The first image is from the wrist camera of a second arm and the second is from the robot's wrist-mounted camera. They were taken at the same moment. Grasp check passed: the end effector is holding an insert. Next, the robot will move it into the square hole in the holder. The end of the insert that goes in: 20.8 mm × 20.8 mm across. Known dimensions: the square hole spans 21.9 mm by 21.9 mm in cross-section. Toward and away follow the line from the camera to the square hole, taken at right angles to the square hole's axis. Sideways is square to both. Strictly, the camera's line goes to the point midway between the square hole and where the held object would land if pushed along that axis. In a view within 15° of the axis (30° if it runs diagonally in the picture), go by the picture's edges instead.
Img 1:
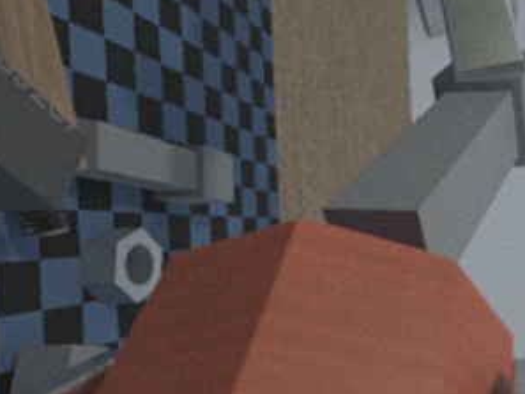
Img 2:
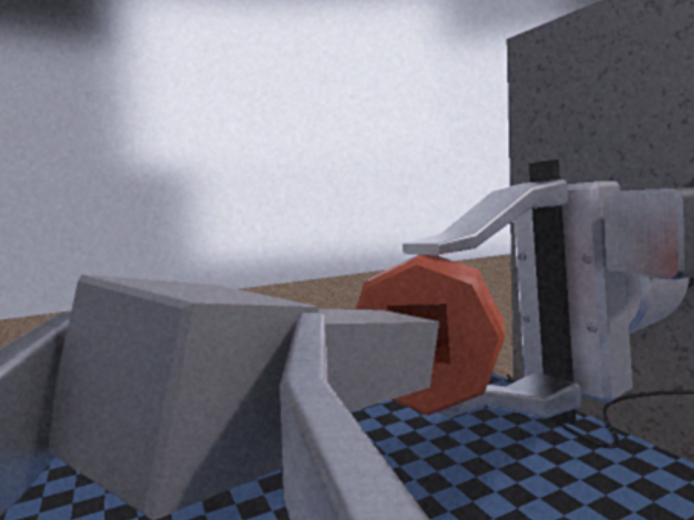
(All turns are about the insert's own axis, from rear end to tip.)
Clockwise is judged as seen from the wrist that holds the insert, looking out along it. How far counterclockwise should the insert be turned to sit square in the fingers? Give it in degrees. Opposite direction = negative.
10
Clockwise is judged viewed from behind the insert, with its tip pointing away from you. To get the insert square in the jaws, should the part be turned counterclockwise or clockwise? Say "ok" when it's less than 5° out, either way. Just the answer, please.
counterclockwise
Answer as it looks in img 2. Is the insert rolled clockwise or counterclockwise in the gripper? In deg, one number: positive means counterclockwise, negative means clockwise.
-10
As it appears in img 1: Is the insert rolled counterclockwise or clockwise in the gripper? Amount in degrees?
10° counterclockwise
